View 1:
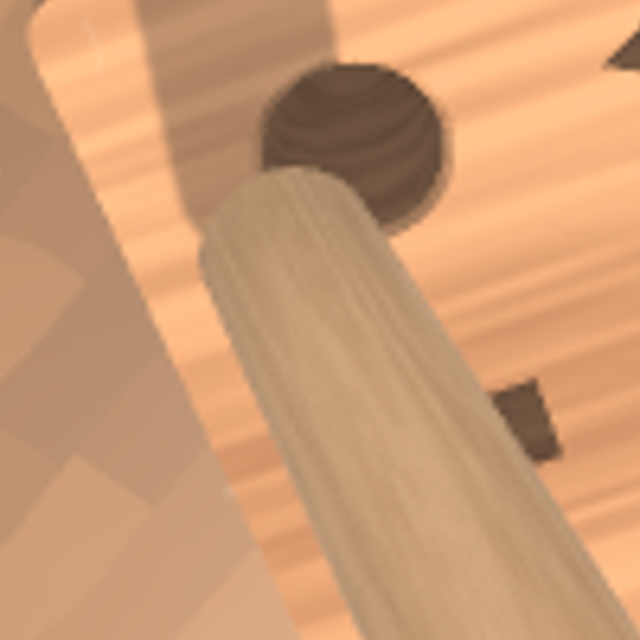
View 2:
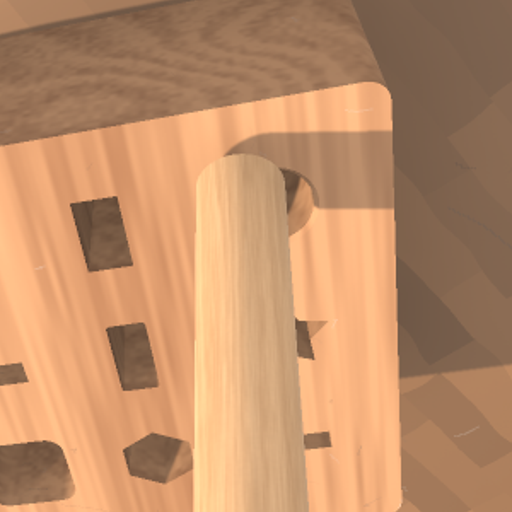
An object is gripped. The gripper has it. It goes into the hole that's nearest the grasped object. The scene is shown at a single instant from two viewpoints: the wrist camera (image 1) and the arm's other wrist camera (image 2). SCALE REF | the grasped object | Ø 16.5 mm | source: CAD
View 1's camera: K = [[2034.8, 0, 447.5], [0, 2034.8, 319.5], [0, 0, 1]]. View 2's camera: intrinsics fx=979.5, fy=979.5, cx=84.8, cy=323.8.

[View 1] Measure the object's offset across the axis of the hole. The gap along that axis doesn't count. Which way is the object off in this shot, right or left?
It's off to the left.
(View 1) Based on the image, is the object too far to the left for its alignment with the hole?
Yes
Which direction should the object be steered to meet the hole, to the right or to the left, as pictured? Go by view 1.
It should be steered to the right.
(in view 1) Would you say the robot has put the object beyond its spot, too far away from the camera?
Yes
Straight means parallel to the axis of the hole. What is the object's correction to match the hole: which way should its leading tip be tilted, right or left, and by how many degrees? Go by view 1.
Right, 11.4 degrees
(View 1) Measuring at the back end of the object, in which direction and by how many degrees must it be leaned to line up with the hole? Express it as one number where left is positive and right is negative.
+11.4°
